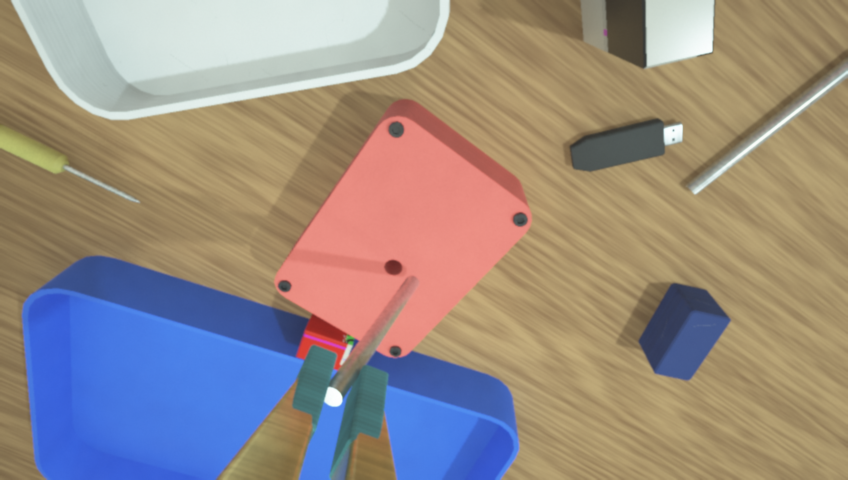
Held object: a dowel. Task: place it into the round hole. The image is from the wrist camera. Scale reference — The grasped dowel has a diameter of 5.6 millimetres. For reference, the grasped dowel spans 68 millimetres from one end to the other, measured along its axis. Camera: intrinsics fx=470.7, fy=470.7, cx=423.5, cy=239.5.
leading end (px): (412, 282)
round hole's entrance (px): (393, 267)
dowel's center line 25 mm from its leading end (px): (390, 313)
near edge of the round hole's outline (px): (394, 259)
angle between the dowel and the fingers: 16.1°
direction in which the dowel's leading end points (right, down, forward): [0.28, -0.34, 0.90]
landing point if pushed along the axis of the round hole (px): (414, 271)
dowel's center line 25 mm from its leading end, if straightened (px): (406, 323)
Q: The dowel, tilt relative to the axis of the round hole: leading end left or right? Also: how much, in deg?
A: 13.9° right
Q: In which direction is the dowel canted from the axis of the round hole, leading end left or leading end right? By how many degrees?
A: 13.9° right
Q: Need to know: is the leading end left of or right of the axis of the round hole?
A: right
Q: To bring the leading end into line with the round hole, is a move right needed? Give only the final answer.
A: no
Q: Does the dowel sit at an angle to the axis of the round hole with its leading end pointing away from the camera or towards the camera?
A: away
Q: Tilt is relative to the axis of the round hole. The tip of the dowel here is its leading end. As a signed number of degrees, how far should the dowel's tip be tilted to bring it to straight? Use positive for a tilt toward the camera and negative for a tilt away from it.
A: +5.4°
